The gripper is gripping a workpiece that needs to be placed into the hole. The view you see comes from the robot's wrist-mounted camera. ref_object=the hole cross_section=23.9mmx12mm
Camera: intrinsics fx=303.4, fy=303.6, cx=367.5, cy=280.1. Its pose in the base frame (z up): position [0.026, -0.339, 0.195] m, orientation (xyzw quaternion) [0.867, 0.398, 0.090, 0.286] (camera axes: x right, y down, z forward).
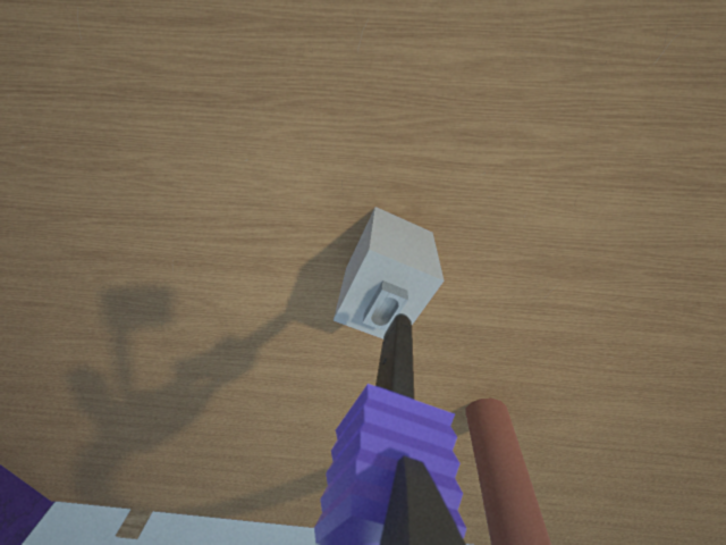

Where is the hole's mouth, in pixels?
(384, 312)
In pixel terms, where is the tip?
(397, 323)
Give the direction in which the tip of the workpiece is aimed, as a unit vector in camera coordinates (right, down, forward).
[0.13, -0.59, 0.79]
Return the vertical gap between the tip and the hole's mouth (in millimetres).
25 mm
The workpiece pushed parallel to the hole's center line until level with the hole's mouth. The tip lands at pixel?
(397, 294)
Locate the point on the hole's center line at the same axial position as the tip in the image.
(383, 342)
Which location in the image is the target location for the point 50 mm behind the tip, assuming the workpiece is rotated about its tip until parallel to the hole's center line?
(398, 414)
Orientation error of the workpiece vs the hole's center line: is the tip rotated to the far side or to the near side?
near side
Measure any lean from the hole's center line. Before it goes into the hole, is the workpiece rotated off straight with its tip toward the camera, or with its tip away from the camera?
It's rotated with its tip toward the camera.
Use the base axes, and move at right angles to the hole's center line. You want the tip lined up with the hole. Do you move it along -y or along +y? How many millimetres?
-y, 15 mm
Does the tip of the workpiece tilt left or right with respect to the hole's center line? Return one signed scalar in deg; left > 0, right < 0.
-3
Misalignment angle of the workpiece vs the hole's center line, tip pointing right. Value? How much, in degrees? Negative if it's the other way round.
3
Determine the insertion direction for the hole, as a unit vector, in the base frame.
[0.00, 0.00, -1.00]
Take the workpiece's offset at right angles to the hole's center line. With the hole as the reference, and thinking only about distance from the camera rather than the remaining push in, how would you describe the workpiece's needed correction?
Further from the camera
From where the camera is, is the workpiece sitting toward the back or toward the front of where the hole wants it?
front
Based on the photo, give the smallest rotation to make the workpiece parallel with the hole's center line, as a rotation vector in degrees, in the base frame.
[-4, 1, 0]
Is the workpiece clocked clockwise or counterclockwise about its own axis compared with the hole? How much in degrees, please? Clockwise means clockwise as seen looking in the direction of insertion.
counterclockwise, 2°
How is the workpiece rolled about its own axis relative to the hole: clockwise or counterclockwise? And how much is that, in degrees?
counterclockwise, 2°
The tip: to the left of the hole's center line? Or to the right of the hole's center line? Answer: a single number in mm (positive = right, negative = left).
7
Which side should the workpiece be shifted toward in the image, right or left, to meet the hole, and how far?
Left, 7 mm
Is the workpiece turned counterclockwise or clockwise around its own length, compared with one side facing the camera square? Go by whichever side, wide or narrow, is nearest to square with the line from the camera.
clockwise
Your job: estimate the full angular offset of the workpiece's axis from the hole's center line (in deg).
4°
